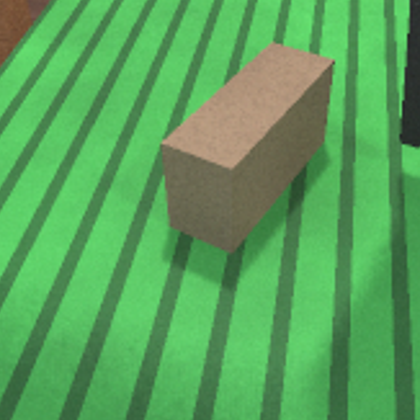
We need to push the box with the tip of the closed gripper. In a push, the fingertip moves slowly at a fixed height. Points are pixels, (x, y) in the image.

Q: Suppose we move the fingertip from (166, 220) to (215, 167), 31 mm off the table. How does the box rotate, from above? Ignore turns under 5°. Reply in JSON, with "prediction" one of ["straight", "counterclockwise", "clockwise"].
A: {"prediction": "straight"}
